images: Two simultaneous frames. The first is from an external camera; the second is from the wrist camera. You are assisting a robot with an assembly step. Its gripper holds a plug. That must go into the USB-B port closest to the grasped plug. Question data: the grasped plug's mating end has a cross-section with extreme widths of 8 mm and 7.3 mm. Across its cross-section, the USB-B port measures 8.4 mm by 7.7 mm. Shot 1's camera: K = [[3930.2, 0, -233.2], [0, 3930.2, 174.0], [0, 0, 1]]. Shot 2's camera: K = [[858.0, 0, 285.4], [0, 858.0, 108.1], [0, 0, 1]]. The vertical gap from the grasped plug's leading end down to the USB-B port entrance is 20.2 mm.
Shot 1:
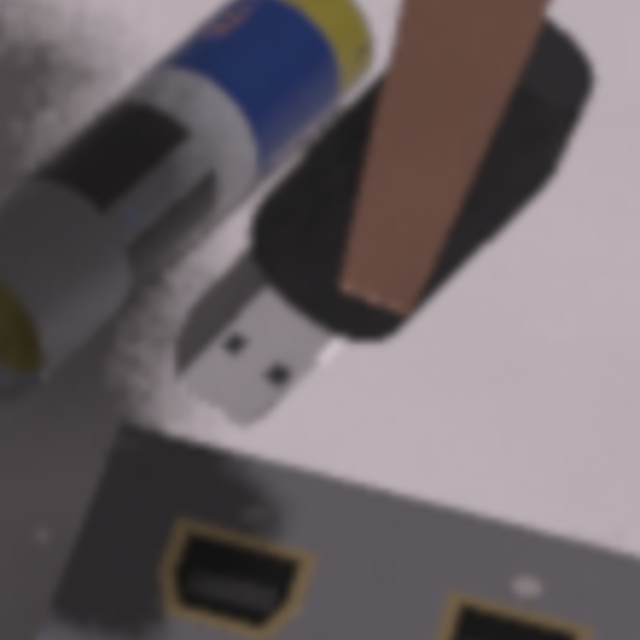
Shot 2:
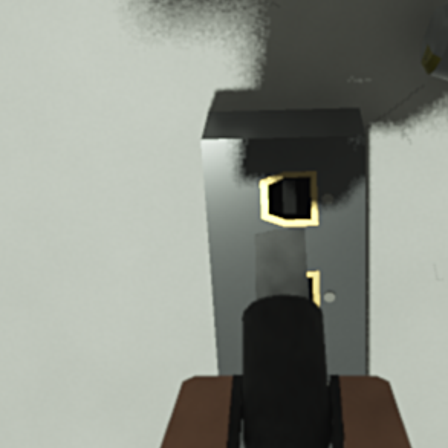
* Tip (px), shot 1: (222, 374)
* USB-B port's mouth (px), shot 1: (232, 582)
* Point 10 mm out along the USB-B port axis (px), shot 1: (249, 480)
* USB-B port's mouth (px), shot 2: (289, 199)
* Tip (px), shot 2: (279, 243)
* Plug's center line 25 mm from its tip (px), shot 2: (285, 405)
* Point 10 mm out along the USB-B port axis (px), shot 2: (289, 227)
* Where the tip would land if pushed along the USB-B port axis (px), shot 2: (280, 184)
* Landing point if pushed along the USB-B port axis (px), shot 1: (189, 584)
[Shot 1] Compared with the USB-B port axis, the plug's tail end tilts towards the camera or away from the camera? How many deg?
Towards, 1.9°
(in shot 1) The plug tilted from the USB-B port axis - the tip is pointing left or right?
Left
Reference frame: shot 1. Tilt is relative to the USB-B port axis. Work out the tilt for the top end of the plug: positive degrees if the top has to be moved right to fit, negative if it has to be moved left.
-26.6°
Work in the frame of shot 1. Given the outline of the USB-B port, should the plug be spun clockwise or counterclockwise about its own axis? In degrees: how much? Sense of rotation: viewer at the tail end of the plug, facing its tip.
Counterclockwise, 1.8°
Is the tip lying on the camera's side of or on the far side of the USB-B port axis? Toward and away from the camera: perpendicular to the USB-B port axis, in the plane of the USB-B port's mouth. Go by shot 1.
Camera's side
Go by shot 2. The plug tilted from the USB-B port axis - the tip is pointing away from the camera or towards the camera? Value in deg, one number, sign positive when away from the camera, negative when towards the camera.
-26.6
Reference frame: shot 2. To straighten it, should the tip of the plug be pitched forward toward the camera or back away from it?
The tip should be pitched back away from the camera.
